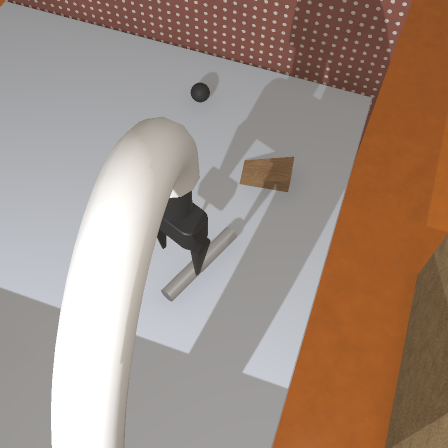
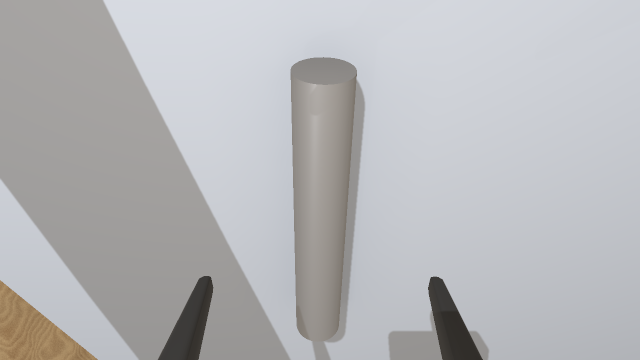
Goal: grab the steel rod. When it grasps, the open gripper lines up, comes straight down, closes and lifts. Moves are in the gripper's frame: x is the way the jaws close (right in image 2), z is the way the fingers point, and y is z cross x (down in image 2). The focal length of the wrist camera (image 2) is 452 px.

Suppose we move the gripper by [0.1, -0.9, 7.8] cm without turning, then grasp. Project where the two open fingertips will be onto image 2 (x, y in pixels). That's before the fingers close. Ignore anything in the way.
[244, 129] and [400, 129]

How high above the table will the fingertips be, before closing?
0.9 cm

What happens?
It swings in the fingers, since they grip too far from its center of mass.

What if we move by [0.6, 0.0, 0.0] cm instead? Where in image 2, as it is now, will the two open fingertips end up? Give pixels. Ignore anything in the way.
[230, 282] and [447, 283]

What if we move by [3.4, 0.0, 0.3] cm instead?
[320, 275] and [533, 276]

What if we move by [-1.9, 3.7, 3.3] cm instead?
[193, 279] and [355, 279]

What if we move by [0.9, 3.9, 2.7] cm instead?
[260, 293] and [424, 293]

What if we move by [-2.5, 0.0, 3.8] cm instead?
[165, 204] and [343, 204]

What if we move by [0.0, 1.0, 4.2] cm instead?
[236, 216] and [405, 217]

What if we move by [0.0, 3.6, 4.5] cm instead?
[243, 255] and [397, 256]
